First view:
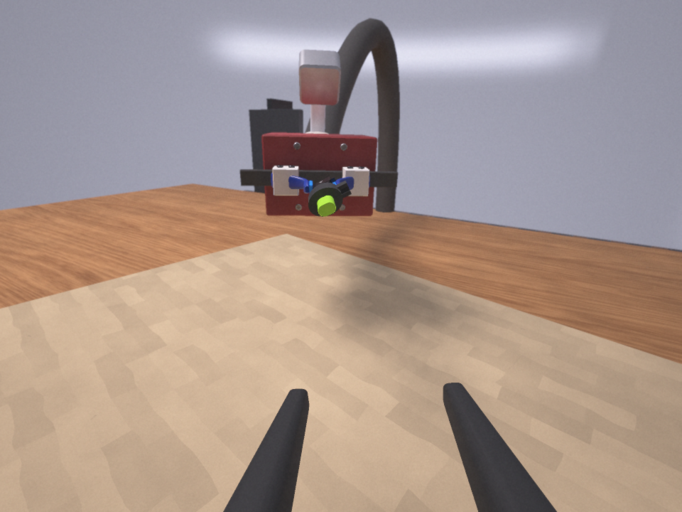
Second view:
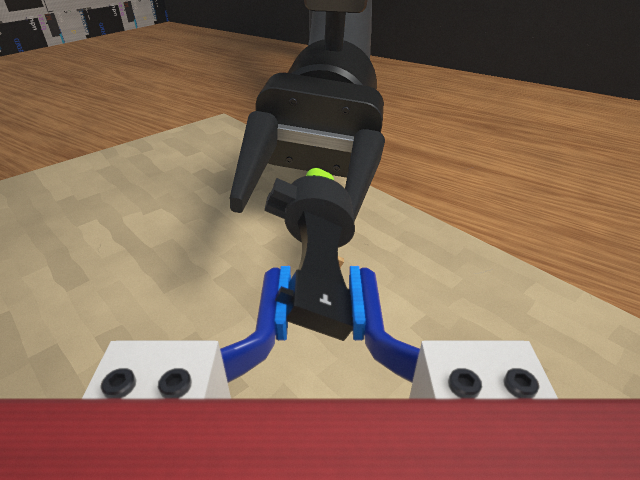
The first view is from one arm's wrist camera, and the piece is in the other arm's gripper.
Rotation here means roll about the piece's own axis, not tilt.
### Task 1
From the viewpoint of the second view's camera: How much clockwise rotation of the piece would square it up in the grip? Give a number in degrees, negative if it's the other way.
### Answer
-27
